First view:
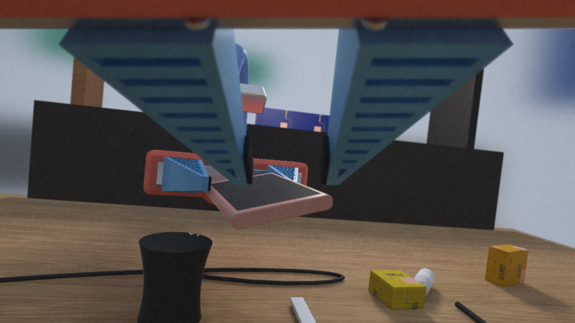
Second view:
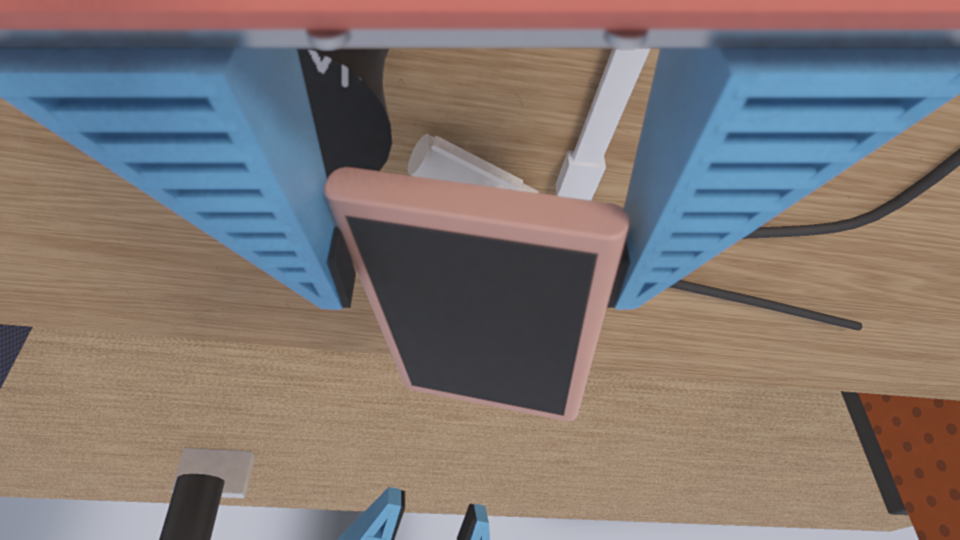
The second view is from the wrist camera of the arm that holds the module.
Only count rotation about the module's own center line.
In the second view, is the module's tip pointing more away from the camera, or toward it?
away
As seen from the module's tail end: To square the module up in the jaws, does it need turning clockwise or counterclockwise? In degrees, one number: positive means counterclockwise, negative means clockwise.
13
